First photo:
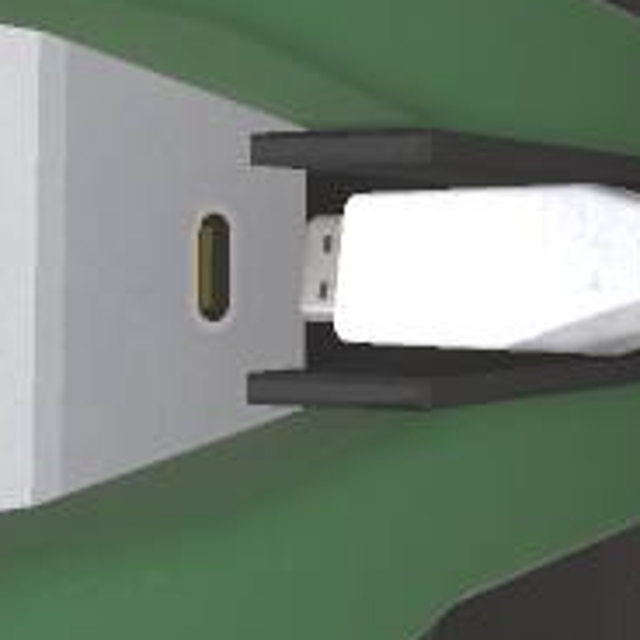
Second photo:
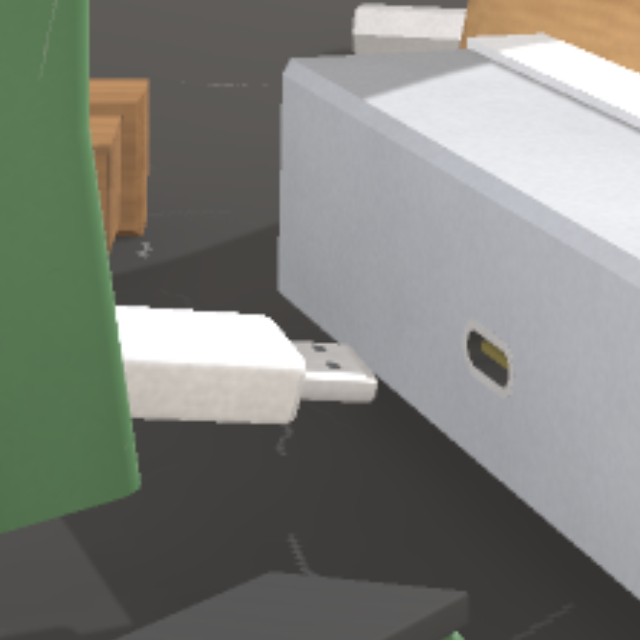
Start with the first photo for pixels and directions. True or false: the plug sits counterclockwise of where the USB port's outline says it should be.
False.
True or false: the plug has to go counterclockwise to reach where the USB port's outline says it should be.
True.
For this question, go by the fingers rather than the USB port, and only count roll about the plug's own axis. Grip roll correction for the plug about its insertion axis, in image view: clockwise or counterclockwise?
counterclockwise
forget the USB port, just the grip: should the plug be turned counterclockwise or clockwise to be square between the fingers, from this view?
counterclockwise
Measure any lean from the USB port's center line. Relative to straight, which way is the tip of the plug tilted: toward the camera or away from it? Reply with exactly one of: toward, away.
away
